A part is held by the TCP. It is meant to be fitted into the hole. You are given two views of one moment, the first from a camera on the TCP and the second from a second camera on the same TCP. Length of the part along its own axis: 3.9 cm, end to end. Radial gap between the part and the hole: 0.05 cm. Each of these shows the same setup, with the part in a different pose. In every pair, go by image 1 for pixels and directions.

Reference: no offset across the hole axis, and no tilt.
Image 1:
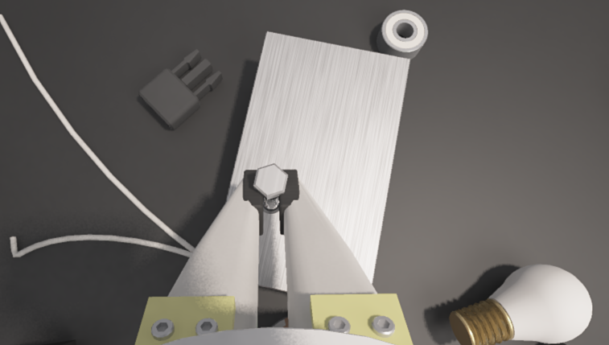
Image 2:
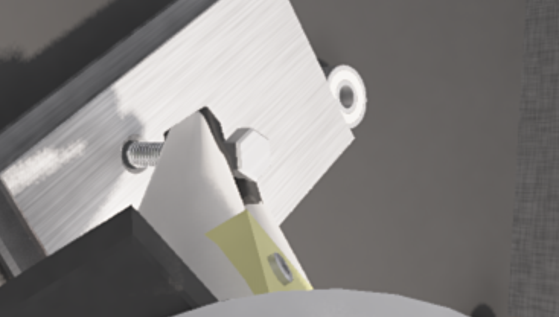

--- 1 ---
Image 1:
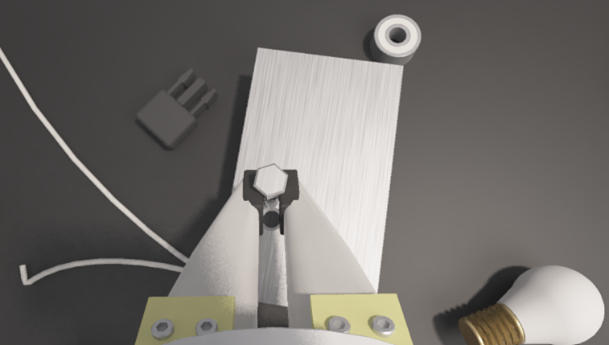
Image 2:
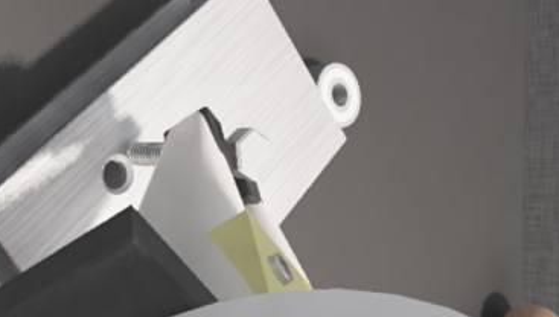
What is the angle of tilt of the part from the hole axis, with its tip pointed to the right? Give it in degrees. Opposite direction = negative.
-2
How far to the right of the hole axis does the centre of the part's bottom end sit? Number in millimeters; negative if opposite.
-0.1
